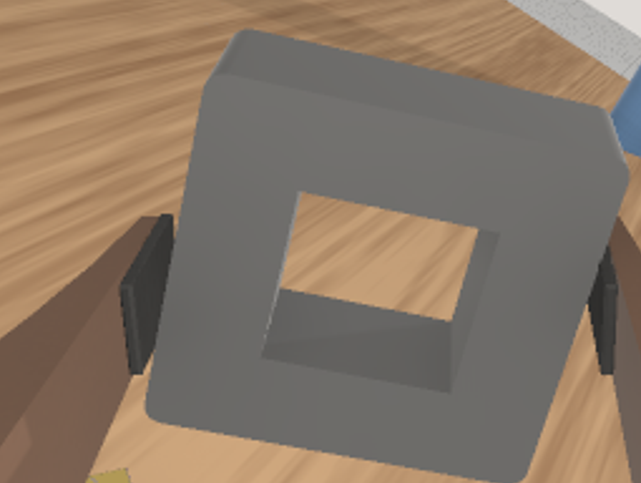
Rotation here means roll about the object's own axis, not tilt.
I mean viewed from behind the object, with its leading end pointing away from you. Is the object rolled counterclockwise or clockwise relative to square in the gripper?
clockwise

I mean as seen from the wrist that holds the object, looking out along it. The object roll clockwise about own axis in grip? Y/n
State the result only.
yes

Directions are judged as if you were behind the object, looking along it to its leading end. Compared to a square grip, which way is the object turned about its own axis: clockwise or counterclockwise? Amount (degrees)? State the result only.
clockwise, 14°
